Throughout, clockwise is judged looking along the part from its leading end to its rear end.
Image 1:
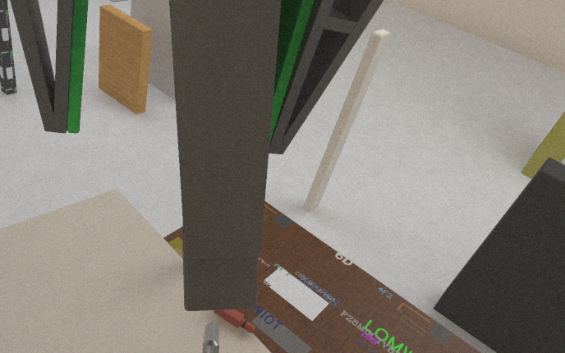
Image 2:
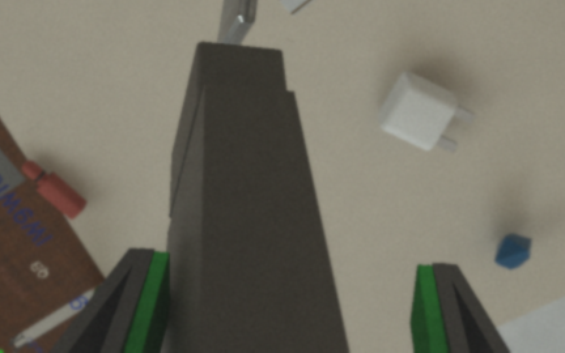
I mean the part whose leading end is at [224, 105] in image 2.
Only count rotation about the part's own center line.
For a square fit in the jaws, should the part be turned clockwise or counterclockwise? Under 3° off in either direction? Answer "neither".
clockwise
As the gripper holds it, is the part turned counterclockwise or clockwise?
counterclockwise
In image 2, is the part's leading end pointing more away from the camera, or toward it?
away
